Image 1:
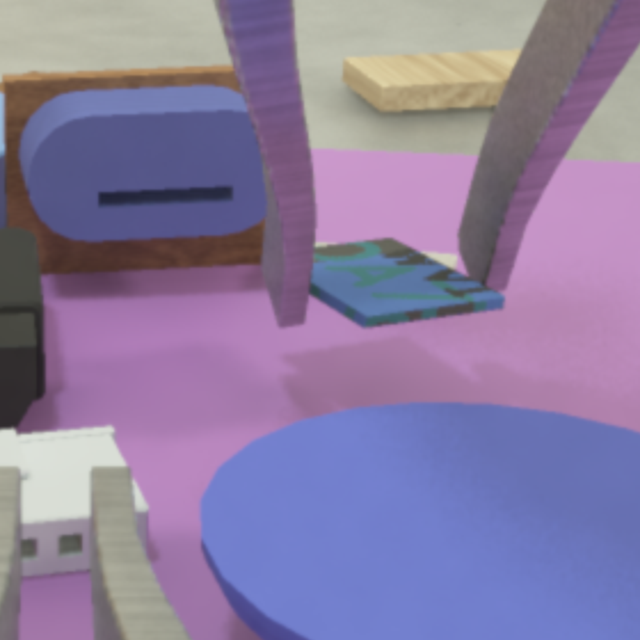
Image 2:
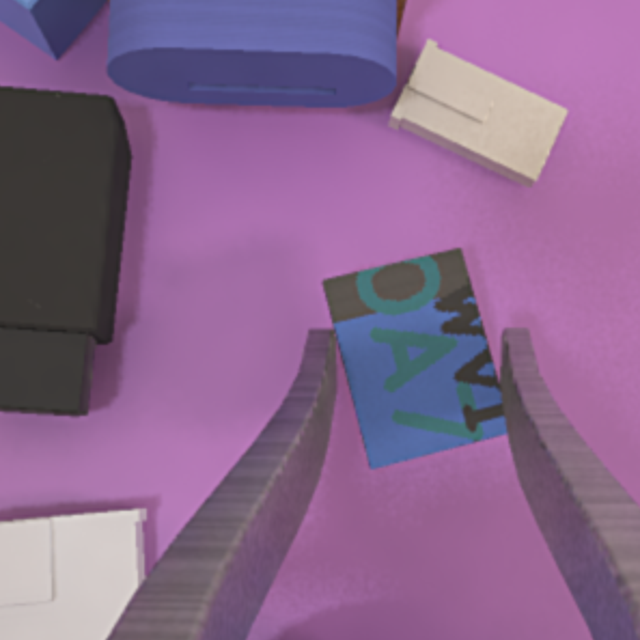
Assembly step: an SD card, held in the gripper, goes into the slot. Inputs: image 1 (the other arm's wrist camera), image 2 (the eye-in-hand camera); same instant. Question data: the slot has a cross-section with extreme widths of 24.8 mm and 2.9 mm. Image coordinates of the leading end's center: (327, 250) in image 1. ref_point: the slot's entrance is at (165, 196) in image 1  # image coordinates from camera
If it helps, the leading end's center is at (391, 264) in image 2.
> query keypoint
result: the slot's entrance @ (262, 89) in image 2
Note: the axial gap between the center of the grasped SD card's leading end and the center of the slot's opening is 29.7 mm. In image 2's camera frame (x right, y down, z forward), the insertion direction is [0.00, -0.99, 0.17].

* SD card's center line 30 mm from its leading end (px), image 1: (428, 308)
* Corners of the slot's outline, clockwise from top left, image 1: (97, 192), (233, 185), (232, 201), (97, 207)
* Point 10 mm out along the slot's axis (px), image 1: (175, 213)
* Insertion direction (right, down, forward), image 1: [-0.07, -0.44, 0.90]
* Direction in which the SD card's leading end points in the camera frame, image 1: [-0.32, -0.39, 0.86]
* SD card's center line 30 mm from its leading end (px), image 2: (438, 439)
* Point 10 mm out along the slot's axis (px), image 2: (261, 145)
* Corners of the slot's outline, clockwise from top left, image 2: (187, 83), (336, 88), (335, 94), (189, 89)
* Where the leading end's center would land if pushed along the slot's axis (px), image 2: (391, 95)
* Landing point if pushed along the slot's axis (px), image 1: (284, 197)
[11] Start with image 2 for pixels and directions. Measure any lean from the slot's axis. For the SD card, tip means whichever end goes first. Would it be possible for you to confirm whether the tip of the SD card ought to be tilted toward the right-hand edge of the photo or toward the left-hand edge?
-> It ought to be tilted toward the right-hand edge.
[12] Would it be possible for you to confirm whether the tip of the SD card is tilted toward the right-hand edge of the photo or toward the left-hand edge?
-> It is tilted toward the left-hand edge.
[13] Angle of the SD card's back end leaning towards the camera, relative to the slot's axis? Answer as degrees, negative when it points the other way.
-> 1
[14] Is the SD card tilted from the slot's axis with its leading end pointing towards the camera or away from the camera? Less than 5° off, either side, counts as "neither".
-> neither
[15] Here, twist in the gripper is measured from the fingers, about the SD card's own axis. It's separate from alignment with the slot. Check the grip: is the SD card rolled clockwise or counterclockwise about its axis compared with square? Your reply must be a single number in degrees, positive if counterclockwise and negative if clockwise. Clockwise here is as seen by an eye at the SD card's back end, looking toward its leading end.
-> -8
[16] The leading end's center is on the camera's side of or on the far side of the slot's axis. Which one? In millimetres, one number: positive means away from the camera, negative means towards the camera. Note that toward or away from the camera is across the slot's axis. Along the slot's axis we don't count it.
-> 2
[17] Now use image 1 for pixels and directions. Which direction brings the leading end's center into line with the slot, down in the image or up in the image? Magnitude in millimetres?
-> Up, 1 mm
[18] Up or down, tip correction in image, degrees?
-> Up 2°
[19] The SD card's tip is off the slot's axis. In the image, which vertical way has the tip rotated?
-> Down
